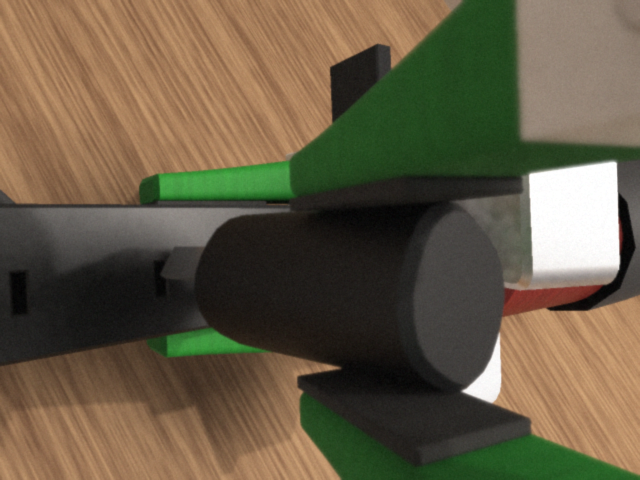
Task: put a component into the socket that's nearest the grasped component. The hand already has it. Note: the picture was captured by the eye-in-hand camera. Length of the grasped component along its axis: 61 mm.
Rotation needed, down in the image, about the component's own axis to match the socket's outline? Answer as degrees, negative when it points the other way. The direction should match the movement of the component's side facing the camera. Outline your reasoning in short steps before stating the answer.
Across its leading end, its midline runs from (187, 290) to (200, 262)
Matched to the socket, that would run from (194, 291) to (193, 261)
So it's rolled about 32° up in the image
Final answer: 32
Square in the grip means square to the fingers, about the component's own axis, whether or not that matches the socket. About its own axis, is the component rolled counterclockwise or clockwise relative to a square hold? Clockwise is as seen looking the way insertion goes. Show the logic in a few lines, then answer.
Across its leading end, its midline runs from (187, 290) to (200, 262)
Square in the fingers, that would run from (194, 291) to (193, 261)
So it's rolled about 32° clockwise
Final answer: Clockwise
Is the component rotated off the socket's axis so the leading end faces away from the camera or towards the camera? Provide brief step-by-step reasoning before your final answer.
If it were straight, the component would be seen about 29° from end-on
It's seen about 32° from end-on
Its rear end leans 32 - 29 = 3° away from the camera, so its leading end points towards the camera
Final answer: Towards
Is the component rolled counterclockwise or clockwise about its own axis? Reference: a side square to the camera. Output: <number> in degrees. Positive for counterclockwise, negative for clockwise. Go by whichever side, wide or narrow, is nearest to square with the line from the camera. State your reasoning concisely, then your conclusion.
Across its leading end, its midline runs from (187, 290) to (200, 262)
Square to the camera, that would run from (192, 292) to (195, 261)
So it's rolled about 22° clockwise
Final answer: -22
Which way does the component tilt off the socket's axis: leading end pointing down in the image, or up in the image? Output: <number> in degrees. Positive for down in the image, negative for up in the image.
0
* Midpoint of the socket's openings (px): (190, 276)
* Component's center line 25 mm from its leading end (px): (273, 283)
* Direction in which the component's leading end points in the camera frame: [-0.71, 0.01, 0.70]
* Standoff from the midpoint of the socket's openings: 1.1 mm
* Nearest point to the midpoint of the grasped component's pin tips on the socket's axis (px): (193, 276)
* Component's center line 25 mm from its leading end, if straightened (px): (268, 282)
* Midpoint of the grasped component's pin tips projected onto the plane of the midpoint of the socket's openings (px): (191, 276)
